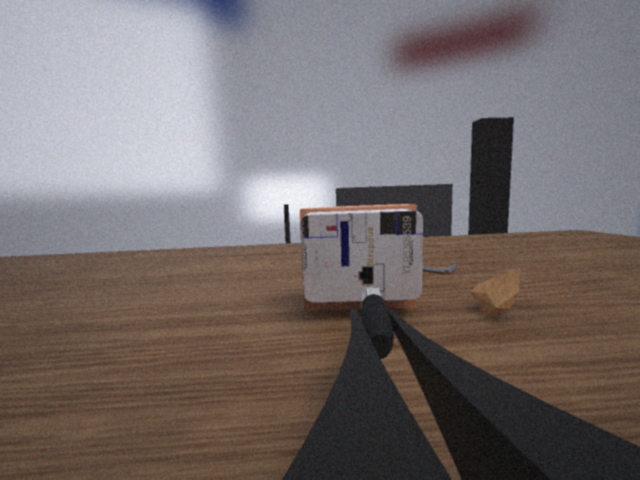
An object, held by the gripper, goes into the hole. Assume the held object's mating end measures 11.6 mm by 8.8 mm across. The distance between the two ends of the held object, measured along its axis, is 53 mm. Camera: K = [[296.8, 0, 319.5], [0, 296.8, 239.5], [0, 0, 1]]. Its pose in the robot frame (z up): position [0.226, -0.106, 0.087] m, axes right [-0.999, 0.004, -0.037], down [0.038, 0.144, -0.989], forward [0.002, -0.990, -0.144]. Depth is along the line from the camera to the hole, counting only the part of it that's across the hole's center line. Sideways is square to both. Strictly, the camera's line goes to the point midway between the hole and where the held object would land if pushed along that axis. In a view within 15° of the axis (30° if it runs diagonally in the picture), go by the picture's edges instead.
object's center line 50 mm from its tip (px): (378, 343)

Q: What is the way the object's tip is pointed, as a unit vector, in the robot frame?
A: [-0.13, -0.99, 0.00]

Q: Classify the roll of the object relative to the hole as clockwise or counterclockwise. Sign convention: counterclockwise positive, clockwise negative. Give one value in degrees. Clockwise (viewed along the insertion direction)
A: -3

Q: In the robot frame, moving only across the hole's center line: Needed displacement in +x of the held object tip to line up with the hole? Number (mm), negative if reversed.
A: -3.5

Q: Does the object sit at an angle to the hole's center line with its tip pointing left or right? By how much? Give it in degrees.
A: right, 5°

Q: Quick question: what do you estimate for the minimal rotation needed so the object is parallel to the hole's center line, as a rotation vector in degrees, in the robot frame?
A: [0, 0, 6]
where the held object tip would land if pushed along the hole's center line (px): (362, 276)
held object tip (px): (372, 298)
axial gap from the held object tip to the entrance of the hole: 43.2 mm
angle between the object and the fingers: 8°
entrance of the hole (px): (367, 275)
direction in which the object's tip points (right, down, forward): [0.12, -0.14, 0.98]
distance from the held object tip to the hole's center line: 3.5 mm
